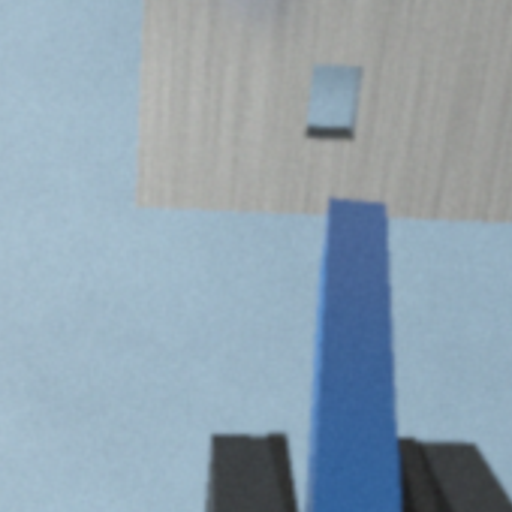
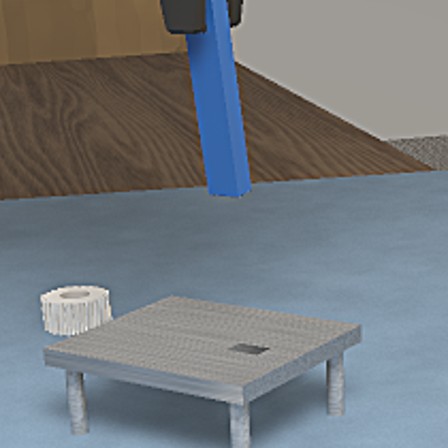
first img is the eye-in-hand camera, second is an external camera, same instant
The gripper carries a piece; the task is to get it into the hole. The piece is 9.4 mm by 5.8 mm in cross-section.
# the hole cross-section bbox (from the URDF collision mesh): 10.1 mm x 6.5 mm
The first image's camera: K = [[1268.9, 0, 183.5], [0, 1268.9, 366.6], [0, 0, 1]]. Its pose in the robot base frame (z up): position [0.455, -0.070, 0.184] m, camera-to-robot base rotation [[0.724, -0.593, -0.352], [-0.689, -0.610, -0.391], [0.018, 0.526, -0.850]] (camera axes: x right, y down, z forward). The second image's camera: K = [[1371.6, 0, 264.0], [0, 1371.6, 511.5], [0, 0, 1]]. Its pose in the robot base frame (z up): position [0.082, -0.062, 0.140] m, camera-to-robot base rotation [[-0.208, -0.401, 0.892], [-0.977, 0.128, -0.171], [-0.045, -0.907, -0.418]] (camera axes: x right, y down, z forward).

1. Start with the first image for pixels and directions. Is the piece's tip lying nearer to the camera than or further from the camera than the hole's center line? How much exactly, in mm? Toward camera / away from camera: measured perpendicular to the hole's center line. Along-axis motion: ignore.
2.0 mm nearer
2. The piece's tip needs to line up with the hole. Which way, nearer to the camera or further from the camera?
Further
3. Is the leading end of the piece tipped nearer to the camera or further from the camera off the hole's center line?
Further
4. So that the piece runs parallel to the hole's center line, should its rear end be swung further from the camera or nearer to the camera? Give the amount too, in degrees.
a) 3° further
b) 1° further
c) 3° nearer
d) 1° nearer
a
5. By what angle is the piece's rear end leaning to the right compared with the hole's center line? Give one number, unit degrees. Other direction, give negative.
-7
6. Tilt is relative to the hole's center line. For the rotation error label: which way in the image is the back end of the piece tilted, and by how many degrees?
Left, 7°
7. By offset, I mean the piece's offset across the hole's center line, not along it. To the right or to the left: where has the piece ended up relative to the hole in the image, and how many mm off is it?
To the left, 2.8 mm
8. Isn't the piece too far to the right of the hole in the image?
No
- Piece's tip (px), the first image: (352, 241)
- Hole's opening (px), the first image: (334, 103)
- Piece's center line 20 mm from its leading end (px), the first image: (350, 339)
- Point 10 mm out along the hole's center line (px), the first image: (343, 131)
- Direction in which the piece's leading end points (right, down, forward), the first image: [0.12, -0.51, 0.85]
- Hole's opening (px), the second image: (248, 348)
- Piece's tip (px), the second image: (230, 192)
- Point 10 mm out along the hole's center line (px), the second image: (246, 313)
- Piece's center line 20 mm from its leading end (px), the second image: (219, 114)
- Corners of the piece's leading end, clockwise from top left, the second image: (209, 195), (222, 187), (251, 190), (238, 198)
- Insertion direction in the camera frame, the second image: [0.05, 0.91, 0.42]
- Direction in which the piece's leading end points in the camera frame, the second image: [0.12, 0.85, 0.51]
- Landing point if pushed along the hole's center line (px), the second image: (239, 352)
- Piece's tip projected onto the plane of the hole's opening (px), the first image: (309, 96)
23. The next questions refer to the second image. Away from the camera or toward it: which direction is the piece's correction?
Away from the camera.
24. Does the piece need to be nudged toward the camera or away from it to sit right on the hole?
Away from it
